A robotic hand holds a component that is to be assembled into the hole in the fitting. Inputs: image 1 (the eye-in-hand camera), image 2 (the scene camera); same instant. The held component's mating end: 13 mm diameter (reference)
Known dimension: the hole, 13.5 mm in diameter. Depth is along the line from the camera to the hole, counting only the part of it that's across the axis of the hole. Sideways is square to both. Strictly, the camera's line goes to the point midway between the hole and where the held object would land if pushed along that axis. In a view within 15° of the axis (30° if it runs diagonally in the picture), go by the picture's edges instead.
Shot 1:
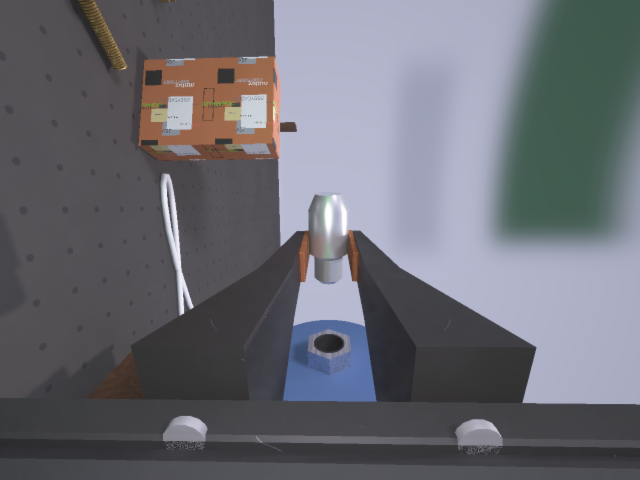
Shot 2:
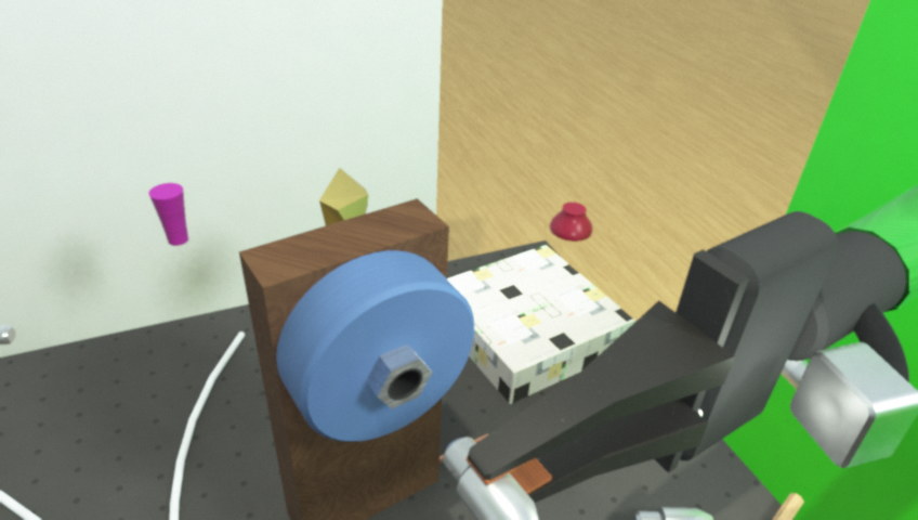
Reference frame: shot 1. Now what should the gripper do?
It's lined up and straight, so push it straight in.

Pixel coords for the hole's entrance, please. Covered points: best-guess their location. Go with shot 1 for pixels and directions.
[329, 343]

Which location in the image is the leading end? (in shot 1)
[328, 280]

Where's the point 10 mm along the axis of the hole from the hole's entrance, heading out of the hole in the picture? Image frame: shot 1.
[329, 325]

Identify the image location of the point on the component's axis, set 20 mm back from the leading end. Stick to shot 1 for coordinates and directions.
[328, 239]

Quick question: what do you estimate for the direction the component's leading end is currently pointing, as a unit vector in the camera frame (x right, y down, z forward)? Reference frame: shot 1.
[0.01, 0.95, 0.32]

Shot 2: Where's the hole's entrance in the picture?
[405, 384]

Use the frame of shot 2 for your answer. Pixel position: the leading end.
[455, 447]

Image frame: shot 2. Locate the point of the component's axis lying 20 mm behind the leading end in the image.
[488, 490]

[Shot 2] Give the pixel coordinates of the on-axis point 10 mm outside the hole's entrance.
[419, 401]

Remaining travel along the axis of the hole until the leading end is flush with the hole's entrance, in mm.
34.8 mm

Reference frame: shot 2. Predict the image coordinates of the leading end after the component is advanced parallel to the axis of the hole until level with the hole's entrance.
[405, 384]

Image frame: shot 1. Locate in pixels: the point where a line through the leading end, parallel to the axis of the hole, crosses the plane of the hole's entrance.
[328, 343]
